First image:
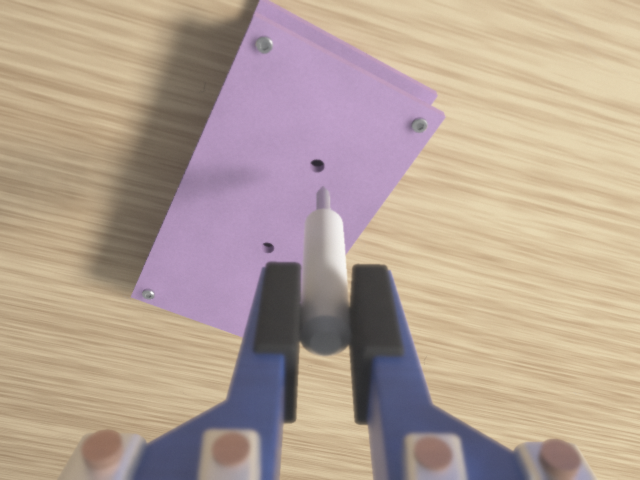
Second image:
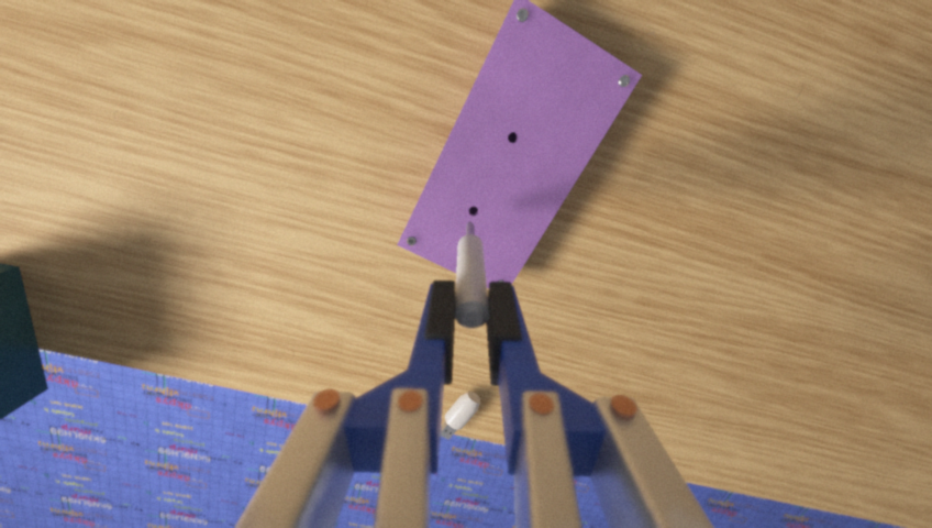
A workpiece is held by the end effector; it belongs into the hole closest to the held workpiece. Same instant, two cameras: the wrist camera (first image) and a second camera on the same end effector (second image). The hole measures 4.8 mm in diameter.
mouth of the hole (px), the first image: (317, 165)
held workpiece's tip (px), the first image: (322, 186)
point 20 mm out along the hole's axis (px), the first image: (315, 202)
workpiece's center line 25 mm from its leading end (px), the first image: (323, 227)
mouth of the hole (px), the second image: (473, 211)
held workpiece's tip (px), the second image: (470, 221)
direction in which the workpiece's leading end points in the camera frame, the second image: [0.00, -0.49, 0.87]
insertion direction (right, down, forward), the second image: [-0.02, -0.36, 0.93]
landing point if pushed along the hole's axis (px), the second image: (469, 214)
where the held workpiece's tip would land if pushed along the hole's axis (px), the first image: (323, 162)
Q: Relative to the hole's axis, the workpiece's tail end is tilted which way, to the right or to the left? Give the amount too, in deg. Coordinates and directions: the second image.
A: 1° left
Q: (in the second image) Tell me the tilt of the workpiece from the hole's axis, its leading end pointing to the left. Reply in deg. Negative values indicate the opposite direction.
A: -1
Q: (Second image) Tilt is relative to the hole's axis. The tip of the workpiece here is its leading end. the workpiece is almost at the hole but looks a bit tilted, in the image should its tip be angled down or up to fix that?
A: its tip should be angled down.
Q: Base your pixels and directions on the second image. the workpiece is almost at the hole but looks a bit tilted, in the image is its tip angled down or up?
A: its tip is angled up.
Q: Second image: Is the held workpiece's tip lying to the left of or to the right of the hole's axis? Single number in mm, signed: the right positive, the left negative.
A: -2.0
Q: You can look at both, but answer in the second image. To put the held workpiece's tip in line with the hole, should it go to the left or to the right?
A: right
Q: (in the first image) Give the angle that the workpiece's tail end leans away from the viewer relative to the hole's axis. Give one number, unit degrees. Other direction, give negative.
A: -8
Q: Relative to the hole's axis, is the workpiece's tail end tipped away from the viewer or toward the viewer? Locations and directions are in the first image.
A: toward
